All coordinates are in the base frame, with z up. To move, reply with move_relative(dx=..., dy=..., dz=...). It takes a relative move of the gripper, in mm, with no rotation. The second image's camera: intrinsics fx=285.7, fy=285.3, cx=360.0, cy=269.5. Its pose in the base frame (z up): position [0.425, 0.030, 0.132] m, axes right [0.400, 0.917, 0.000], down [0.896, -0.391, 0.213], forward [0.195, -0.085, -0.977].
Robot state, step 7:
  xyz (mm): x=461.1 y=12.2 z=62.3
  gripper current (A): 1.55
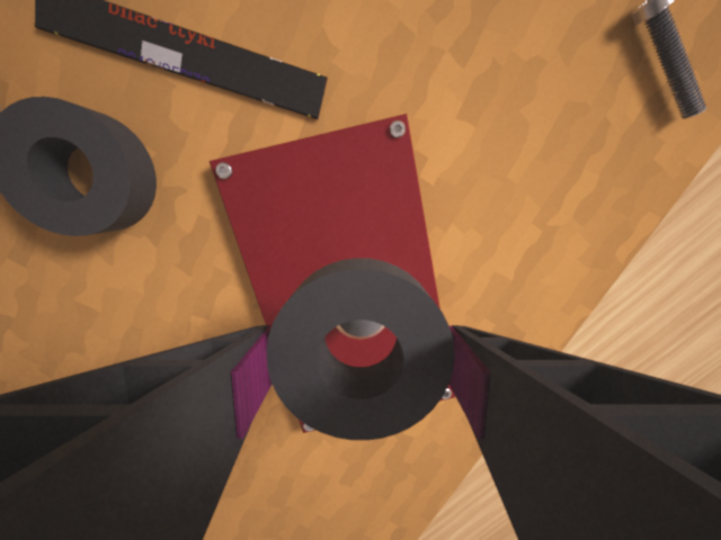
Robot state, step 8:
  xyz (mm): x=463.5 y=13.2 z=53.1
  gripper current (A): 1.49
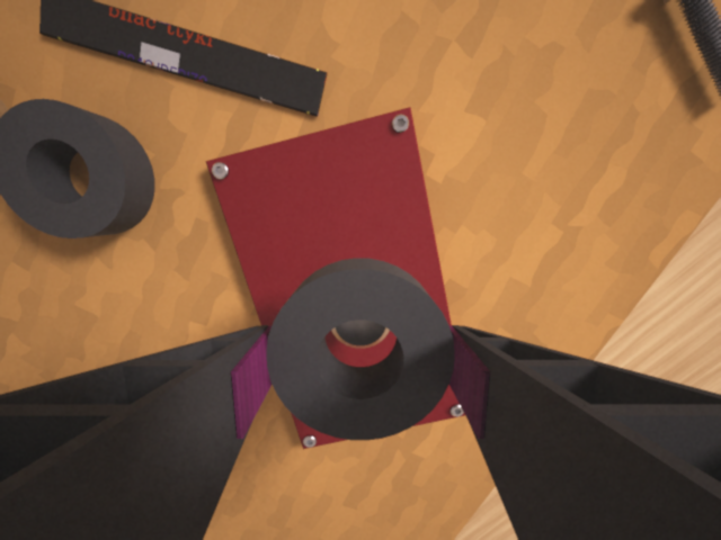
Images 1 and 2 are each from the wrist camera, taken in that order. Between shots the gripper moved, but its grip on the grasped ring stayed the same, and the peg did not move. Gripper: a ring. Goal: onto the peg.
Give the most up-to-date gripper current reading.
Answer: 1.49 A
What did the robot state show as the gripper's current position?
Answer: x=463.5 y=13.2 z=53.1
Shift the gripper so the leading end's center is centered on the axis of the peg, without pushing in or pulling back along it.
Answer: move_relative(dx=-0.3, dy=0.1, dz=0.0)
